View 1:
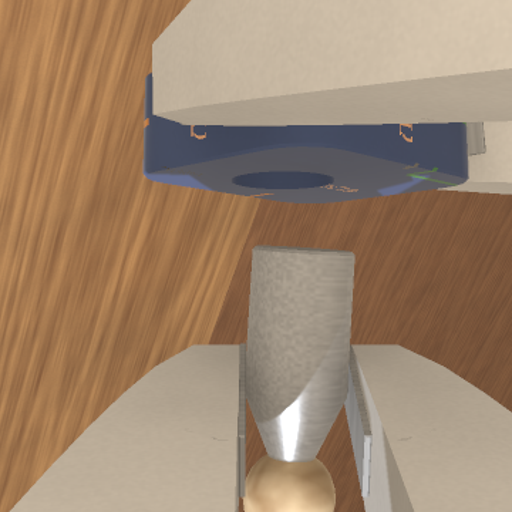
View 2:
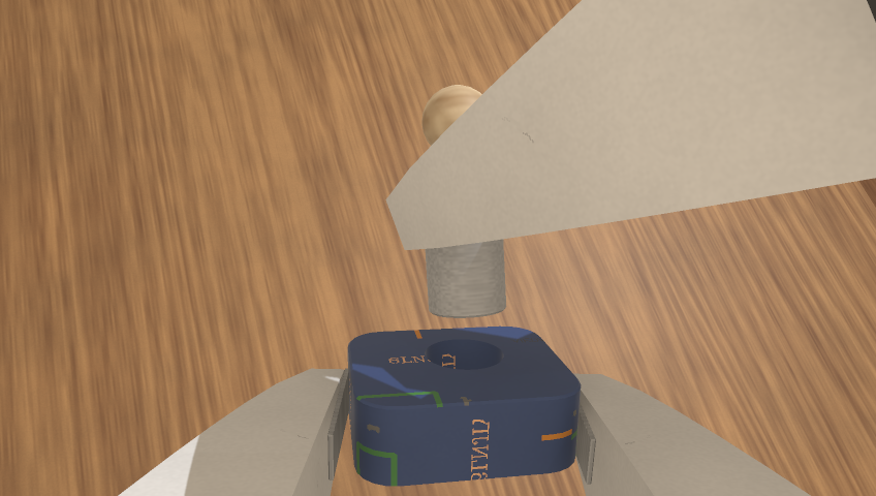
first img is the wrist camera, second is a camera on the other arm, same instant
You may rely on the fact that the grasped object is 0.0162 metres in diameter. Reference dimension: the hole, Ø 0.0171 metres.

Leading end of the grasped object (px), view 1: [303, 248]
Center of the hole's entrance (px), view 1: [283, 180]
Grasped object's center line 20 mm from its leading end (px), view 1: [296, 376]
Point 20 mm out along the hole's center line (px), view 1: [283, 304]
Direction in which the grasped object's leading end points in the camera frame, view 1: [0.06, -1.00, 0.05]
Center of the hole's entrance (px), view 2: [464, 353]
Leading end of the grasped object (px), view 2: [467, 310]
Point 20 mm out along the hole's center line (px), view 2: [466, 265]
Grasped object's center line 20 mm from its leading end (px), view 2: [462, 214]
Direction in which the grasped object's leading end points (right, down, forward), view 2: [0.06, 0.99, 0.11]
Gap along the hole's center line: 11.3 mm
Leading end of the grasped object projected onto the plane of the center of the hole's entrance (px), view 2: [466, 360]
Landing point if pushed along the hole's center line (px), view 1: [303, 178]
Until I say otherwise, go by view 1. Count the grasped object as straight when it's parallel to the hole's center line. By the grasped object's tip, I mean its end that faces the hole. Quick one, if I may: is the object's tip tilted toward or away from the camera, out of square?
Toward
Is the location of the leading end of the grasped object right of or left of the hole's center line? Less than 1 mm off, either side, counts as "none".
Right
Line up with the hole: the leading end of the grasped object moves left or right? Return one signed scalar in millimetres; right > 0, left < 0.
-3.3
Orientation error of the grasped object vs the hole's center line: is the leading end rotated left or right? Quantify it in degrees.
4° right
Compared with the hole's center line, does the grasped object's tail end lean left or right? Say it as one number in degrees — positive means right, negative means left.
-4
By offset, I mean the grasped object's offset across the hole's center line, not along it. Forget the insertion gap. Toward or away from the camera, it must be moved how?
Away from the camera
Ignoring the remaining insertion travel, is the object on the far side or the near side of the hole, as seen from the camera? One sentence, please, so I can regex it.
It is on the near side.
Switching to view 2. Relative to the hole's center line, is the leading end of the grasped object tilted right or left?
Right
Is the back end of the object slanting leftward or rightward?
It slants leftward.
